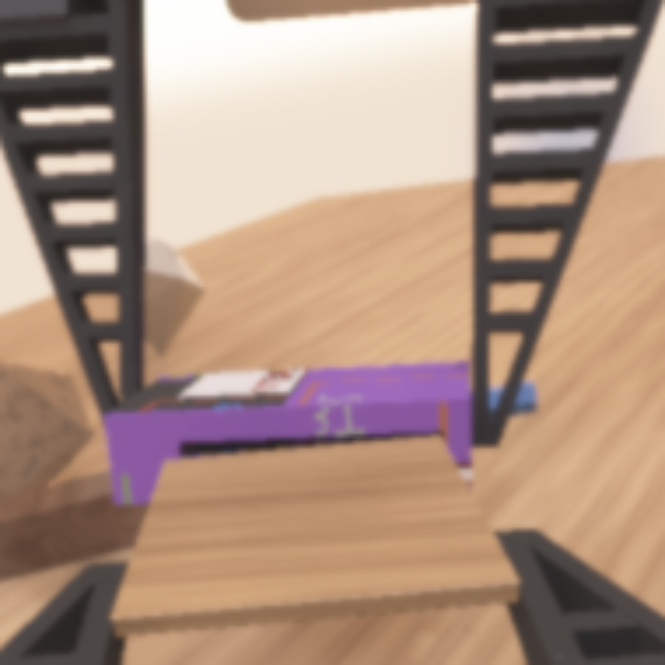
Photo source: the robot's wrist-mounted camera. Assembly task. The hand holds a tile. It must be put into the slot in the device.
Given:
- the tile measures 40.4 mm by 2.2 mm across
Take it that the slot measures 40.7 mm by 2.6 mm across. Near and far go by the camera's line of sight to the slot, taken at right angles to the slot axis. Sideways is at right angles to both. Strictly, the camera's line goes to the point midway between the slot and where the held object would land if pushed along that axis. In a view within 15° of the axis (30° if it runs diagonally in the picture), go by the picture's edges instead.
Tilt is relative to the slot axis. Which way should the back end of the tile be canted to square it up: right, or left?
It should be canted left.
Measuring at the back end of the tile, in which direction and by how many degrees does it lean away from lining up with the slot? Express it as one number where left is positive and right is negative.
-8.6°
